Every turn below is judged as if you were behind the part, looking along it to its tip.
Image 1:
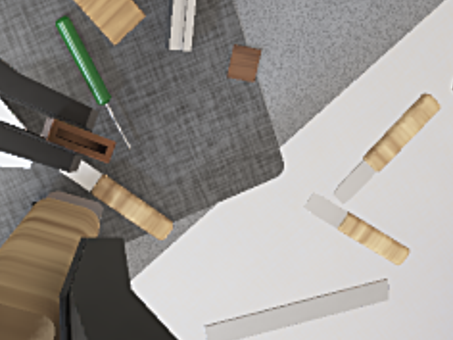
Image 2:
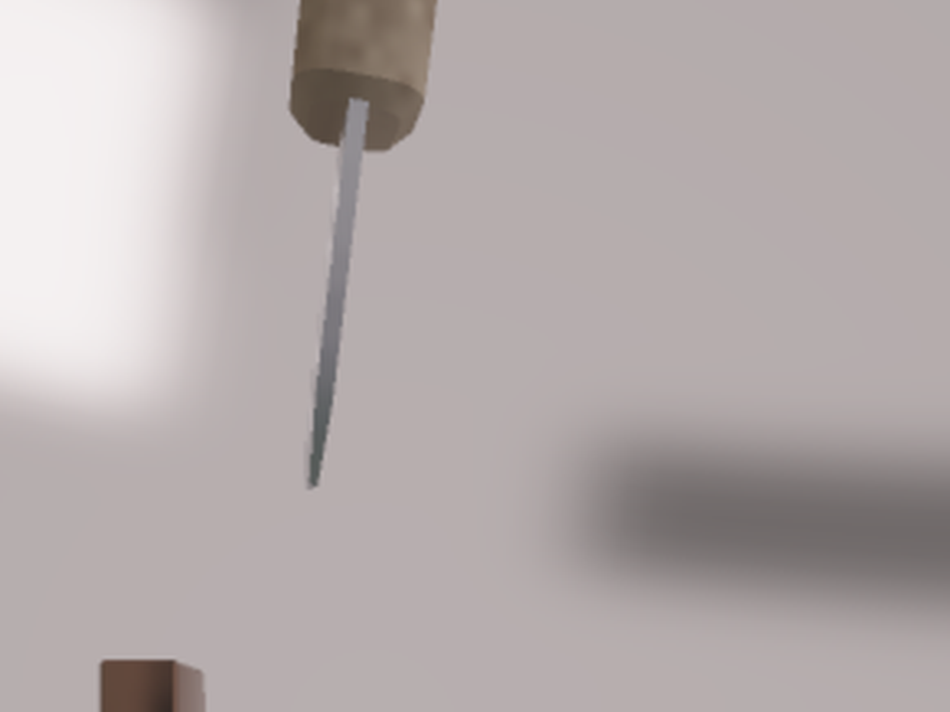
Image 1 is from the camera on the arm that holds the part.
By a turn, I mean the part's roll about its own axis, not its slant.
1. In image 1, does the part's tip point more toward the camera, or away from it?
Away
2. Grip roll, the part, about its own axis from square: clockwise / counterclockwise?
Clockwise
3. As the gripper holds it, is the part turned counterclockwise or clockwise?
Clockwise
